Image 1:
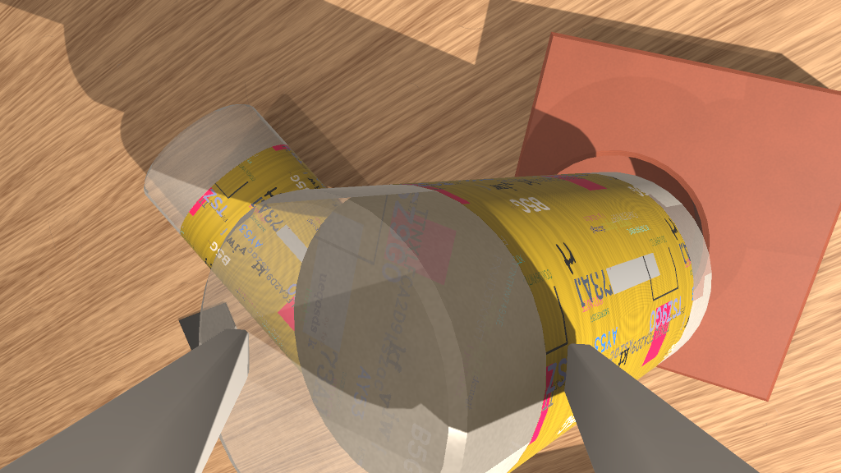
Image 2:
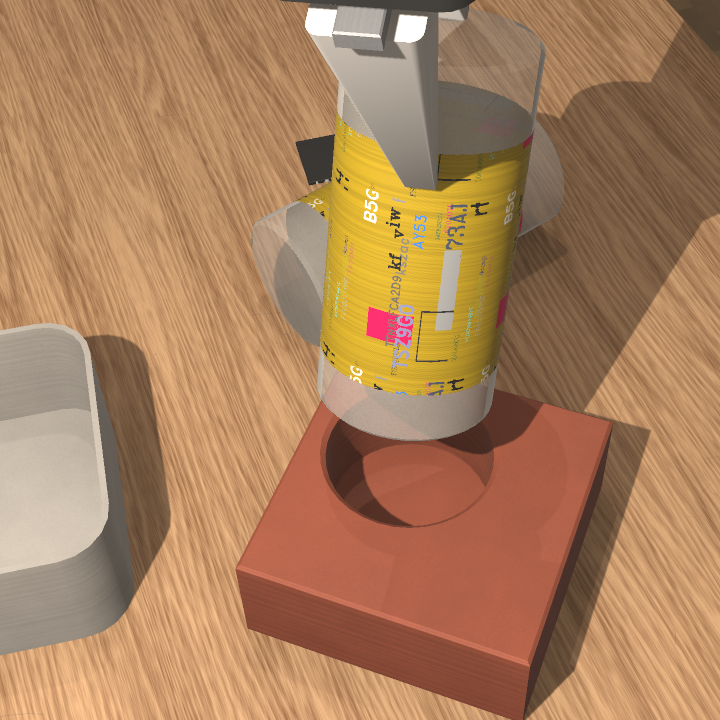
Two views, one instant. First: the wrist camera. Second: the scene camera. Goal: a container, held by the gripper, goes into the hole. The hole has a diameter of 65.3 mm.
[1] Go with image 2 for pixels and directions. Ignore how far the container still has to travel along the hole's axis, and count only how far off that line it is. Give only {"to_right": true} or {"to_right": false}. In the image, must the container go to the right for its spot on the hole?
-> {"to_right": true}
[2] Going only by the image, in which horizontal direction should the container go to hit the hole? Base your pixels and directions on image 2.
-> Rightward
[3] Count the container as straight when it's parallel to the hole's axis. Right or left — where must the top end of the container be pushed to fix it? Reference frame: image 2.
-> It must be pushed to the left.
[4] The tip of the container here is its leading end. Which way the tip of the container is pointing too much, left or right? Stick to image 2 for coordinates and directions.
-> It points too much to the left.
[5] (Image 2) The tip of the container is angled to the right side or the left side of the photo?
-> It is angled to the left side.
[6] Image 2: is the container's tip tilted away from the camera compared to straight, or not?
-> no
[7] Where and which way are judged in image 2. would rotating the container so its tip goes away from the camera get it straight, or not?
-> yes
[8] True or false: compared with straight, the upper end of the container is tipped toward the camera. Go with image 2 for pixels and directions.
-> False
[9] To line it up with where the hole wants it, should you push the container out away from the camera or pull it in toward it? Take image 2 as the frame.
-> Push out
